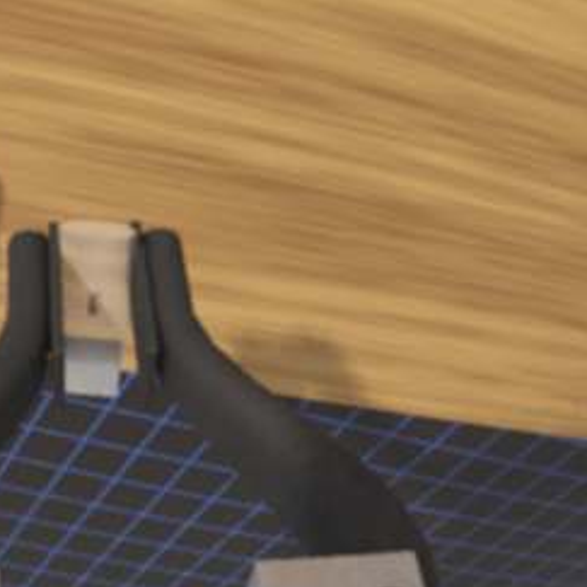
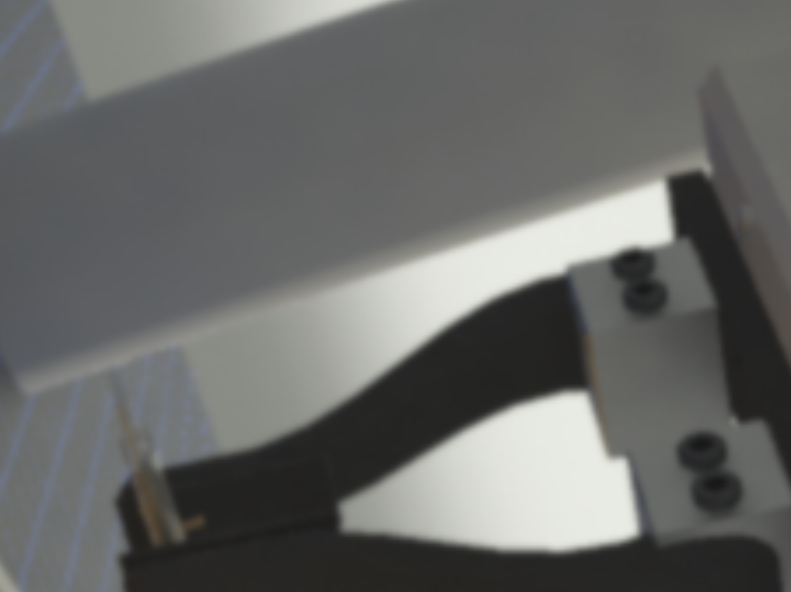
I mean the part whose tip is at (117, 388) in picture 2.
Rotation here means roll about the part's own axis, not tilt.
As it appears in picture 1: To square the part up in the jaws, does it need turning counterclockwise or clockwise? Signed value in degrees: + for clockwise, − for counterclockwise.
-8

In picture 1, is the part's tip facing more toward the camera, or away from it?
away

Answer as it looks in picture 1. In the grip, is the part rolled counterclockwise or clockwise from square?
clockwise

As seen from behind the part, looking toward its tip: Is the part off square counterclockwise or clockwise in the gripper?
clockwise
